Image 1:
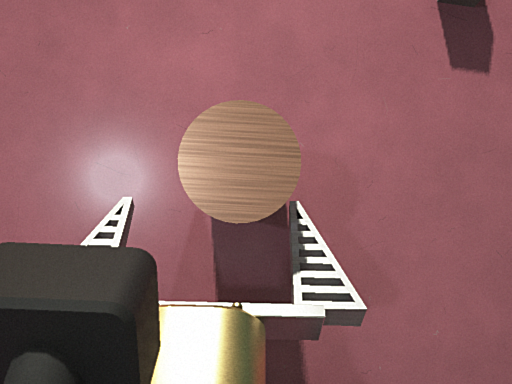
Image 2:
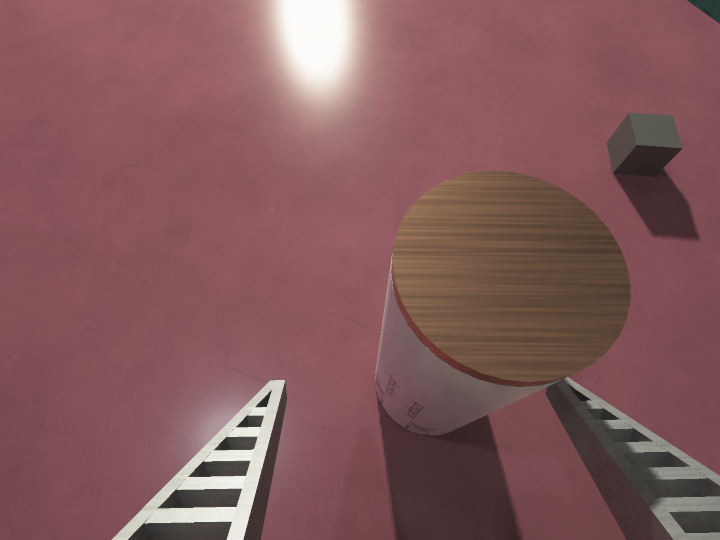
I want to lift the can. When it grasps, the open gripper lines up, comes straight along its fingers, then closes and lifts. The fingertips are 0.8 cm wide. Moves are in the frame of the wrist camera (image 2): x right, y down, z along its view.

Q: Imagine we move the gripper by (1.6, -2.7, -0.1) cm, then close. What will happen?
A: It's held firmly, and lifts cleanly.

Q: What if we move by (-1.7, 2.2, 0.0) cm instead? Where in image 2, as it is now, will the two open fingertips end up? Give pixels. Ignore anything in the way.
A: (231, 460) and (492, 454)

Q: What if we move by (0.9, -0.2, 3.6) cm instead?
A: (323, 359) and (528, 355)

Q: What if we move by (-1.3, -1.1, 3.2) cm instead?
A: (267, 338) and (478, 334)

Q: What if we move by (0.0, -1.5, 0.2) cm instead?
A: (287, 342) and (545, 337)

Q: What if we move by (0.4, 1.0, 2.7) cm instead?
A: (310, 396) and (527, 392)

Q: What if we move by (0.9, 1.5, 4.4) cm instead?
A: (326, 395) and (522, 391)

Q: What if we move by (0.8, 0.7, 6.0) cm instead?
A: (327, 367) and (507, 364)
